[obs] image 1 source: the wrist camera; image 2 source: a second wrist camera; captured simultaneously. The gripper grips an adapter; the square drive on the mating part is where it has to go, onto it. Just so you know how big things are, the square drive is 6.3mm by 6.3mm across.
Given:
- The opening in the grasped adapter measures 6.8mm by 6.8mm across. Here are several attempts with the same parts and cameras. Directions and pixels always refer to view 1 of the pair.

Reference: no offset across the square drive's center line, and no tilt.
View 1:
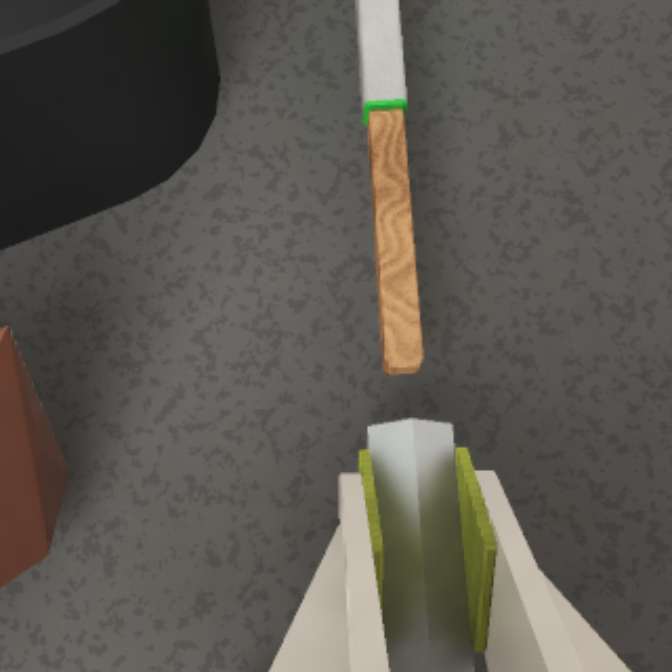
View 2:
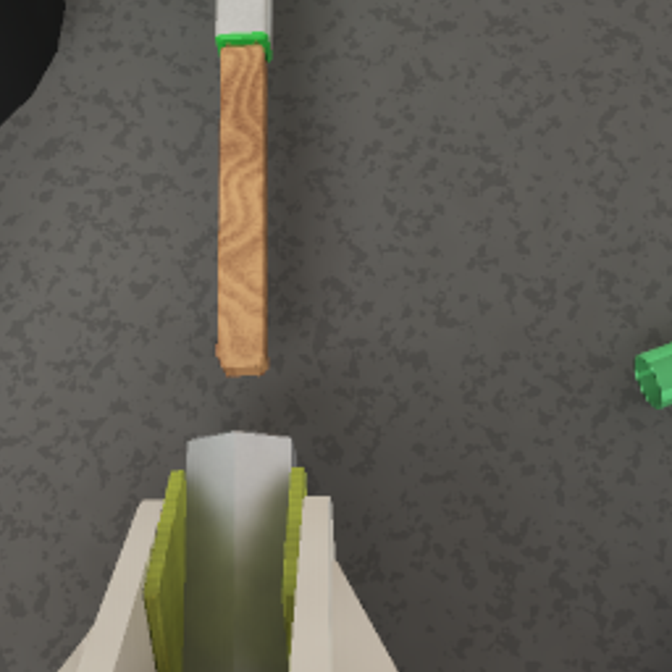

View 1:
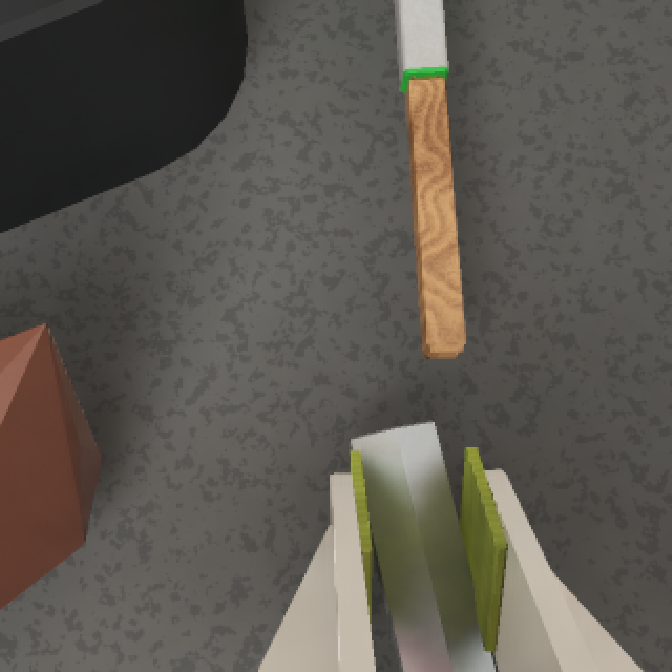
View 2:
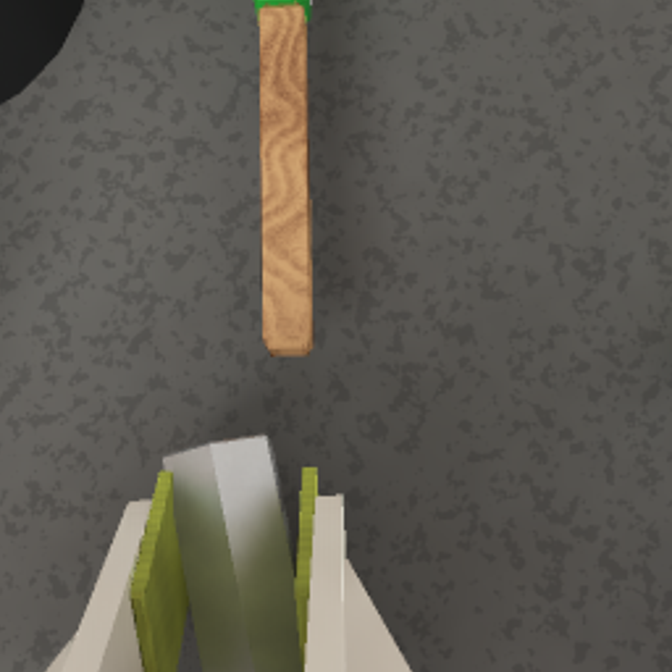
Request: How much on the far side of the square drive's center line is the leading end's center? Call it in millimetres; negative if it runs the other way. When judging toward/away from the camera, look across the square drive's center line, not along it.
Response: 0.1

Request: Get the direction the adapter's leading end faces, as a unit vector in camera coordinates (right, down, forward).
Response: [-0.20, -0.96, 0.17]

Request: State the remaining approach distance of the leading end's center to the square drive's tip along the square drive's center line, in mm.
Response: 12.2 mm

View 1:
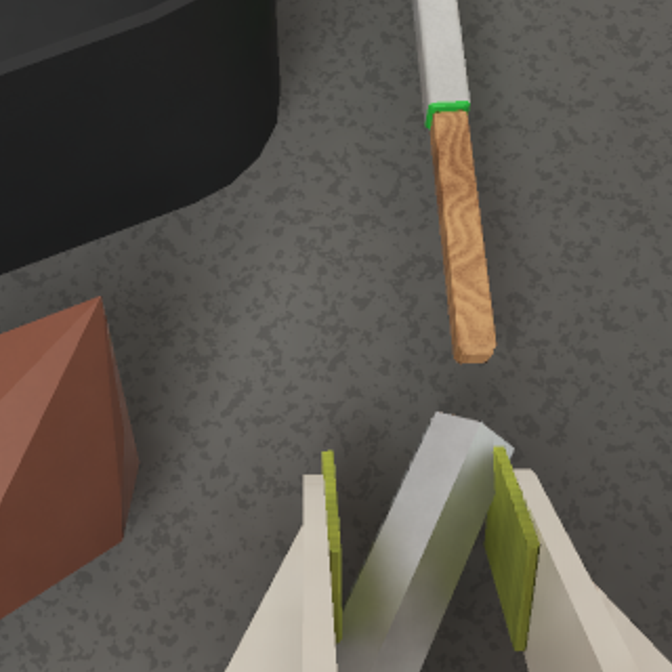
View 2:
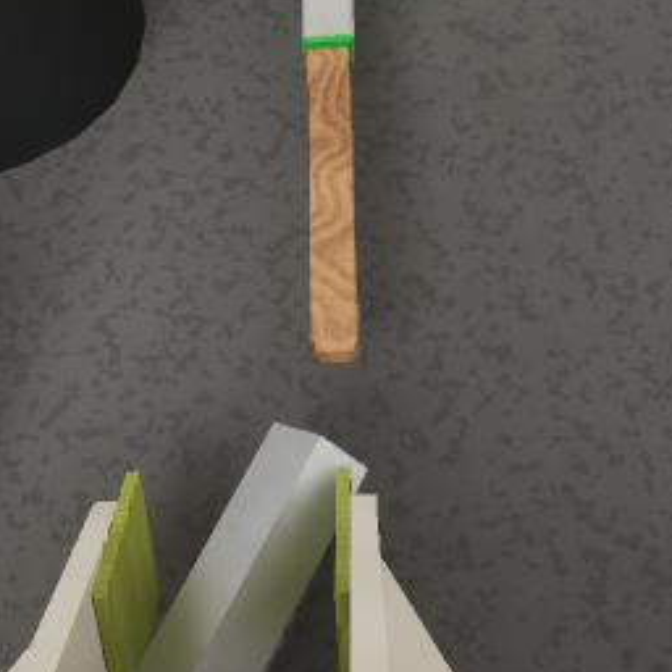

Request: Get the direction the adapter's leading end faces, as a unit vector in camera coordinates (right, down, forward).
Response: [0.46, -0.82, 0.33]

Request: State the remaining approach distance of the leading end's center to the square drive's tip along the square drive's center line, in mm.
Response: 13.6 mm
